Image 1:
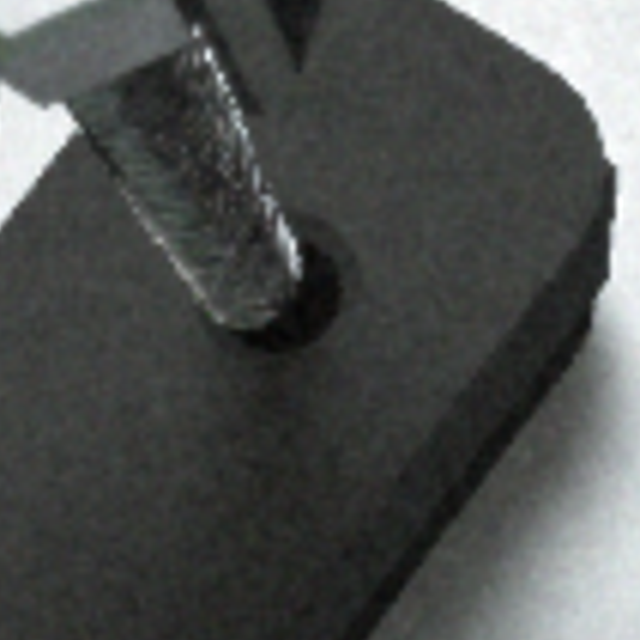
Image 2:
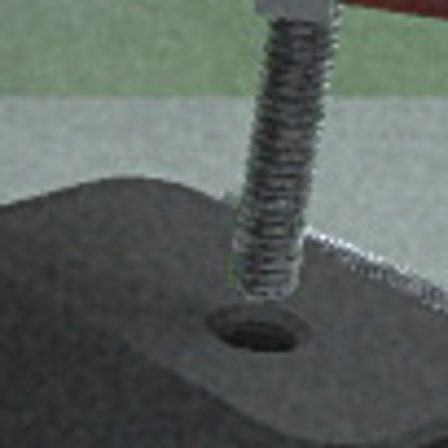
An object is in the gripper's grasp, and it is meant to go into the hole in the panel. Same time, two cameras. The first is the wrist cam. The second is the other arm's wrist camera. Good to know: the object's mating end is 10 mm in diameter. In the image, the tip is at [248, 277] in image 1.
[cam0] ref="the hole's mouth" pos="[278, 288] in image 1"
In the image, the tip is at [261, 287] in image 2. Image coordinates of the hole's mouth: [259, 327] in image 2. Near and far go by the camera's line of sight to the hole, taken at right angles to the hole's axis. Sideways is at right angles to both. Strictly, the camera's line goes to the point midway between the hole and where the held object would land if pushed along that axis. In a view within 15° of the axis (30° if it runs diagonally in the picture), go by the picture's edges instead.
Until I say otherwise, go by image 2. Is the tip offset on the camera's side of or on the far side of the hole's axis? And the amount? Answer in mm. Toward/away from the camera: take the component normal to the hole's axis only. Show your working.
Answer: Image 2: tip at [261, 287], hole at [259, 327]
Image 1: tip at [248, 277], hole at [278, 288]
Let g be the gap along the axis, d the offset away from image 2's camera, and s the offset to the right in image 2
s ≈ -0.6 mm
In image 2 it looks 5.8 mm out along the axis: 0.9 g + 0.44 d = 5.8
In image 1 it looks -1.8 mm across the axis (right is positive): -0.92 d + 0.4 s = -1.8
Solving: g = 5.6 mm, d = 1.7 mm
=> far side, 1.7 mm

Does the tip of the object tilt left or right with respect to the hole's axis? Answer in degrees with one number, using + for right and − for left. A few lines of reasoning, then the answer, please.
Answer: Tip at [261, 287]
30 mm back along its center line: [293, 87]
If it were straight, that would be at [290, 87]
The difference has a component of 2.2 px right
At about 7.46 px/mm, that's 2.2 / 7.46 = 0.3 mm
Its rear end leans asin(0.3 / 30) = 1° that way, so its tip points left
=> -1

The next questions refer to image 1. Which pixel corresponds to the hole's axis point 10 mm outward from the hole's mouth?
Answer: [258, 252]

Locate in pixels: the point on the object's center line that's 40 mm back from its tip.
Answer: [137, 78]

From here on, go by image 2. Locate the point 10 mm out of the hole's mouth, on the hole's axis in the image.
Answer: [268, 264]

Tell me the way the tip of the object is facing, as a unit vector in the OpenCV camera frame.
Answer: [-0.08, 0.83, 0.56]

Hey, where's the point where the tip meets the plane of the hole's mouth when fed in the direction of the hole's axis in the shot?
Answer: [255, 322]

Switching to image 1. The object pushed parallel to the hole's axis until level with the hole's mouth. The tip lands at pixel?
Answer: [260, 296]
